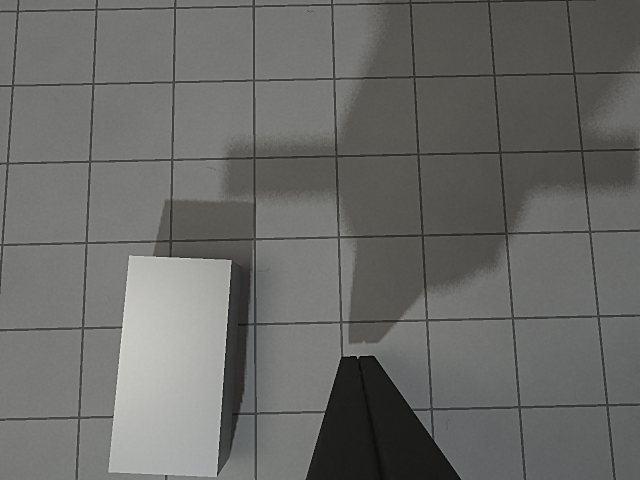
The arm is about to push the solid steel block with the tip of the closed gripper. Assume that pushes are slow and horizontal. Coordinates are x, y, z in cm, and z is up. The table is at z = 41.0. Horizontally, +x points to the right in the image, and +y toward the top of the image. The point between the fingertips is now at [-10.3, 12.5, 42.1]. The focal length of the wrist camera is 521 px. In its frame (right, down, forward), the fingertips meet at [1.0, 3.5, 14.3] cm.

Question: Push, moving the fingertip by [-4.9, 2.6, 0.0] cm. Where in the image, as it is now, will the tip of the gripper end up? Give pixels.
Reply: [181, 274]

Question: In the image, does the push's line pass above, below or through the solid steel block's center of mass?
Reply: Above it

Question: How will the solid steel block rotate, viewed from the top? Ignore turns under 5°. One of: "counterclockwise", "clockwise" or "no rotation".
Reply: counterclockwise
